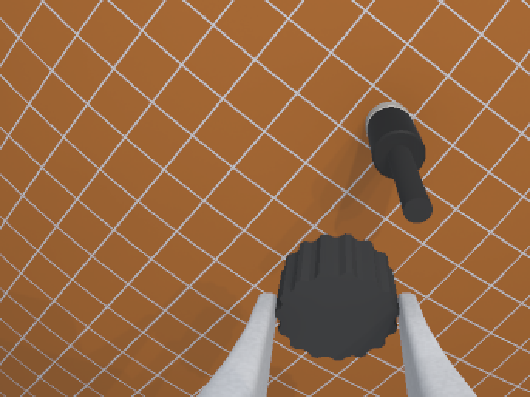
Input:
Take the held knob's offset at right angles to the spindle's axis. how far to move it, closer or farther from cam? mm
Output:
closer, 10 mm
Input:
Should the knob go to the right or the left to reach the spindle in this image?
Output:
The right
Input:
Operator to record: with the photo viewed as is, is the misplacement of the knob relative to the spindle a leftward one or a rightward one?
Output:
Leftward
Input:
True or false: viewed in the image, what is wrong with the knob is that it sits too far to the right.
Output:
False
